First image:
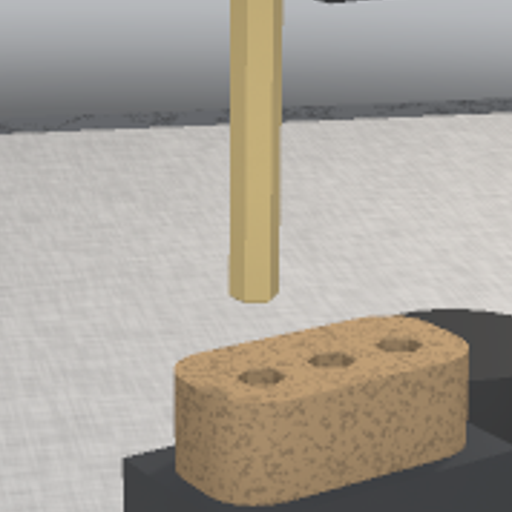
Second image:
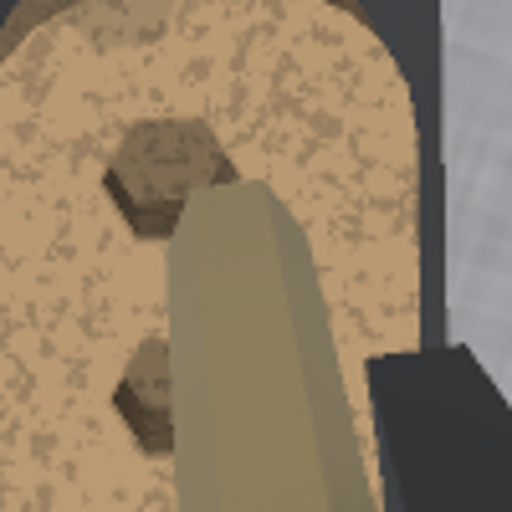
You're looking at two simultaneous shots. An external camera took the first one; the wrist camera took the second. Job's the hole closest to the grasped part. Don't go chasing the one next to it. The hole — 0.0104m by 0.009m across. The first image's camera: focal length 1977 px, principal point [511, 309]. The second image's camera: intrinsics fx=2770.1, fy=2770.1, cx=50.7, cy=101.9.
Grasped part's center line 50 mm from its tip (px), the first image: [256, 53]
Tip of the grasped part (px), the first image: [254, 297]

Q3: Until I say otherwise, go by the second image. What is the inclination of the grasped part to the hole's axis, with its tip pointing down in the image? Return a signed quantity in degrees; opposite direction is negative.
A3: 0
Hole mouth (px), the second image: [170, 179]
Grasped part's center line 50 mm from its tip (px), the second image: [270, 483]

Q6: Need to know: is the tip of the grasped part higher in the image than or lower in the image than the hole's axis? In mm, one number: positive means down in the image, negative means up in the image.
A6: 1
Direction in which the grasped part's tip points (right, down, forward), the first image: [-0.05, 0.94, 0.34]
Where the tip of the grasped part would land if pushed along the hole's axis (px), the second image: [223, 189]
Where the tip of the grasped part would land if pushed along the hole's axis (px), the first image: [254, 369]

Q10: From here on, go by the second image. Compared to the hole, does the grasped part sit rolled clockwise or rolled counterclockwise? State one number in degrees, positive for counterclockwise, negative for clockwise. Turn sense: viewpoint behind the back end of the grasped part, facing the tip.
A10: 6

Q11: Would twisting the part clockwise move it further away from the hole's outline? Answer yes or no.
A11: No
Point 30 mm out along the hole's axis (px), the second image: [186, 285]

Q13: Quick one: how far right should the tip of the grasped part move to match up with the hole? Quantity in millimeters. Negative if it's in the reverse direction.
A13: -4

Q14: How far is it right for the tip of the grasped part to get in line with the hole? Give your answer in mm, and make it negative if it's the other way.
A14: -4

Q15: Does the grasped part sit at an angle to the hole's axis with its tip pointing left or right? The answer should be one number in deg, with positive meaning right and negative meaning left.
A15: 1
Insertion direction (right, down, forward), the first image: [-0.04, 0.95, 0.32]
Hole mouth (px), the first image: [260, 375]
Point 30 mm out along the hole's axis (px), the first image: [260, 234]
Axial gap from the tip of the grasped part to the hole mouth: 16 mm
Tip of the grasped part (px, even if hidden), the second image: [235, 241]

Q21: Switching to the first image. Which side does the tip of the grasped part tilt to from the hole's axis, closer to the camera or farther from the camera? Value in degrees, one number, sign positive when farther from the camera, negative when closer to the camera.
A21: 1

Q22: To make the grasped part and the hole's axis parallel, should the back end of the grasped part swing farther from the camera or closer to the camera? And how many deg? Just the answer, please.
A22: Farther, 1 degree
